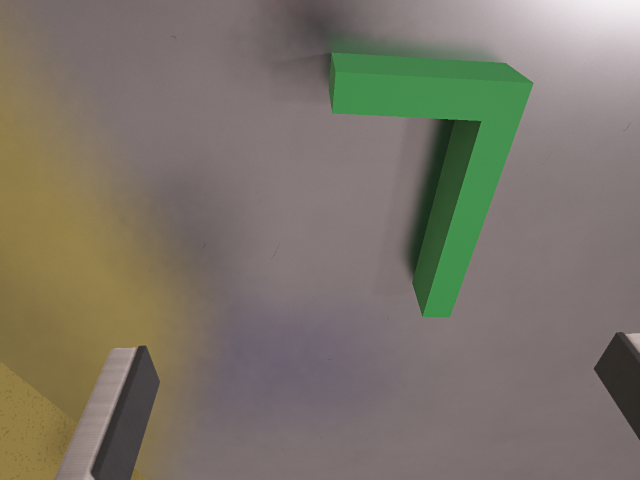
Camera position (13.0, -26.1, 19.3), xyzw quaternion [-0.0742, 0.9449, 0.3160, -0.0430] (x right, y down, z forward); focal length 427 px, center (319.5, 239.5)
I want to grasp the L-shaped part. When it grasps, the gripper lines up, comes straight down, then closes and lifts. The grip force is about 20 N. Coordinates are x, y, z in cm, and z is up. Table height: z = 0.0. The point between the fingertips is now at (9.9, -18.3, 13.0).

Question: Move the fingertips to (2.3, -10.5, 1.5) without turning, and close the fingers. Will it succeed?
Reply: Yes.
